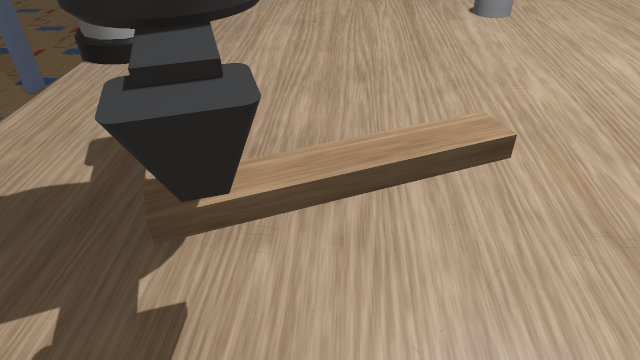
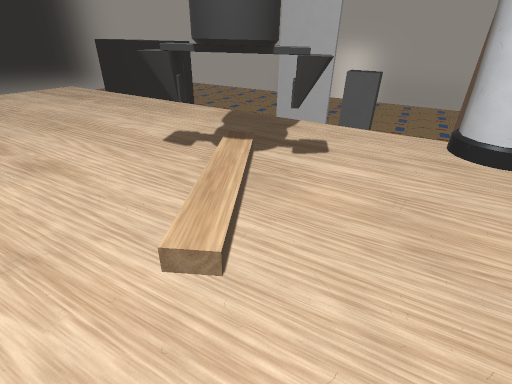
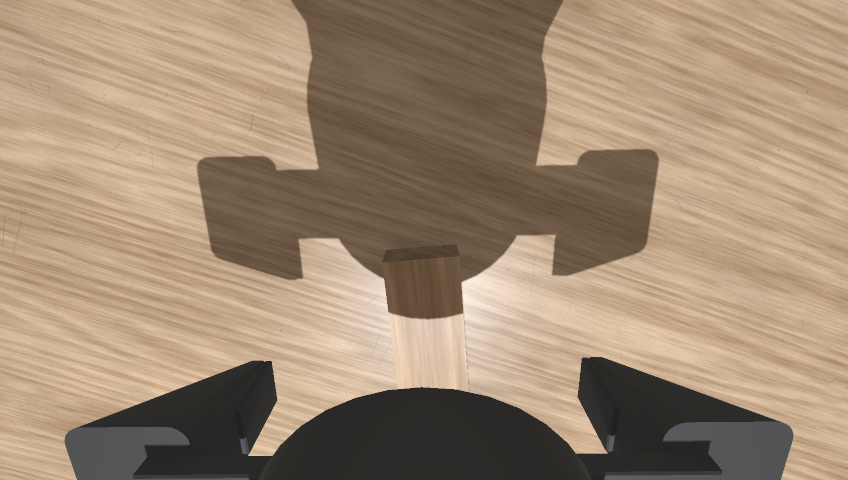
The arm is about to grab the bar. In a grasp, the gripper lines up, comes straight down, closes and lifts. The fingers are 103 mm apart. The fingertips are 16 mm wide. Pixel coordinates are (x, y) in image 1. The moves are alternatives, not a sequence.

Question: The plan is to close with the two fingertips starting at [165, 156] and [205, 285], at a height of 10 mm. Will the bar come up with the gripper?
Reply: Yes

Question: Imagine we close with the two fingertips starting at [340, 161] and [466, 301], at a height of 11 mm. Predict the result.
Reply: A finger hits the bar on the way in.

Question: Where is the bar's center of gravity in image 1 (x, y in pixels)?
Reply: [341, 168]

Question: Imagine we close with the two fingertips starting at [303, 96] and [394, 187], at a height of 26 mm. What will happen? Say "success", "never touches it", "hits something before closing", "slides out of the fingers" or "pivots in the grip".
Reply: never touches it

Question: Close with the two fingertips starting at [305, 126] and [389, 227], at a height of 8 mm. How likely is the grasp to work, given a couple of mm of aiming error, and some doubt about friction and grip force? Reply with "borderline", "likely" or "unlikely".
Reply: likely

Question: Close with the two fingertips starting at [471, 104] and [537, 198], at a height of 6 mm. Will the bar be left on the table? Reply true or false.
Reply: false

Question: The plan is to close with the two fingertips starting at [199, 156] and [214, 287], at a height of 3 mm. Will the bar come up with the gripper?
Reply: Yes

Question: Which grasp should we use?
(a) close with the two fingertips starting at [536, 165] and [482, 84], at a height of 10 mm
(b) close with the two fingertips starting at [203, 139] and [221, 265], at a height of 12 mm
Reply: (b)
